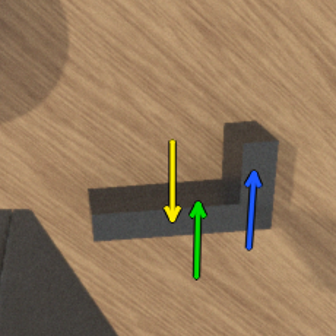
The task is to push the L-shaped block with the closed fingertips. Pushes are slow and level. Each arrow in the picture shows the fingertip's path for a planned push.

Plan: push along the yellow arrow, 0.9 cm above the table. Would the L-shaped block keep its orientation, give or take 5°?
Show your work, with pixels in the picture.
The push goes from (172, 141) to (172, 219).
In the picture, it goes mostly down.
The center of mass is at (194, 195). Projected to the push's height, it's at (191, 191).
The push's line passes left of the center of mass.
Pushing down, left of the center of mass, turns it counterclockwise.
Answer: No
